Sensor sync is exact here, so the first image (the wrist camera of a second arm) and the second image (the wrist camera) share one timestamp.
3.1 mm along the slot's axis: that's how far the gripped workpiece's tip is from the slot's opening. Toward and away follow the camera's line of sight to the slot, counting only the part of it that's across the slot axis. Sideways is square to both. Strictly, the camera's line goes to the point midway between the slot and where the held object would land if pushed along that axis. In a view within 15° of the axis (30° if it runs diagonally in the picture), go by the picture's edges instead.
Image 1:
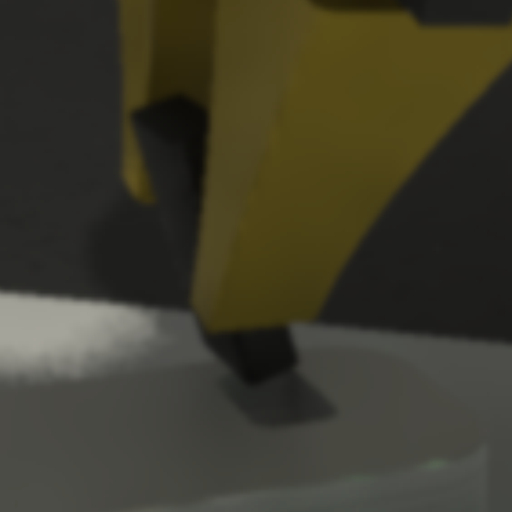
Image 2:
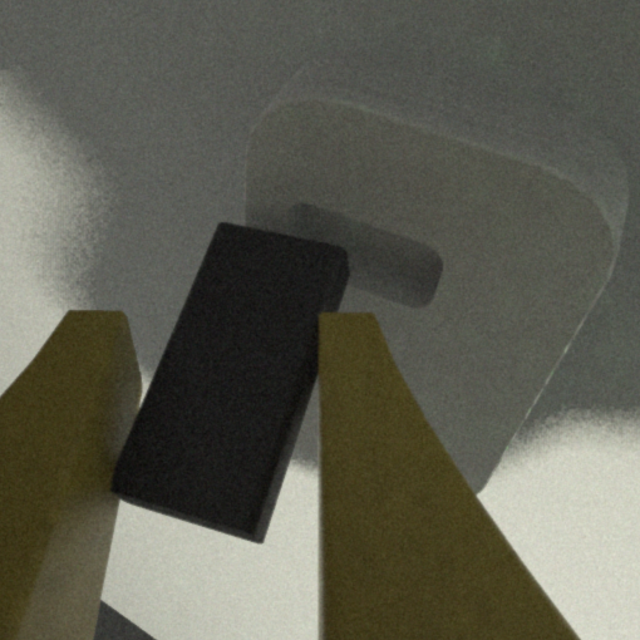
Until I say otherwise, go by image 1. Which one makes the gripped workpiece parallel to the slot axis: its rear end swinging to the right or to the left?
Right
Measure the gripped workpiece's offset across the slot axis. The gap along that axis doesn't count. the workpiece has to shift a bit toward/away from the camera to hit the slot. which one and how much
toward, 9 mm
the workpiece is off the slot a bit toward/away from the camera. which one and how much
away, 9 mm
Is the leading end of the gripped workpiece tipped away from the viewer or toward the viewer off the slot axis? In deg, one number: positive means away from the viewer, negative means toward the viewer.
11.0
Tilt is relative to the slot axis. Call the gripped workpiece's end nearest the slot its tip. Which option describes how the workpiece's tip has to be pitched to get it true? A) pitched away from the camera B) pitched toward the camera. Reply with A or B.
B
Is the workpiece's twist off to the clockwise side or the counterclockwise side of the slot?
counterclockwise
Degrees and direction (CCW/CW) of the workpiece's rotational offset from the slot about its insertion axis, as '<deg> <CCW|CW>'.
5.6 CCW
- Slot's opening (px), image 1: [275, 396]
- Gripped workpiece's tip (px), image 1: [250, 352]
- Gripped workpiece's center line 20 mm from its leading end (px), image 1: [210, 227]
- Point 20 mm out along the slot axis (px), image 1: [270, 251]
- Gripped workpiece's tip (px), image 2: [284, 249]
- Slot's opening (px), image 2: [360, 256]
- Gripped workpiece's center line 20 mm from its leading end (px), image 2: [233, 385]
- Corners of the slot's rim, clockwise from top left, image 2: [288, 196], [448, 252], [428, 314], [283, 260]
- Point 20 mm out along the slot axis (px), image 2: [300, 366]
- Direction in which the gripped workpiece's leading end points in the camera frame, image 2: [0.29, -0.87, 0.40]
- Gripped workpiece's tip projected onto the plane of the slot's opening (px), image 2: [294, 235]
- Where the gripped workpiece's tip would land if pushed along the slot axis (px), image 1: [251, 373]
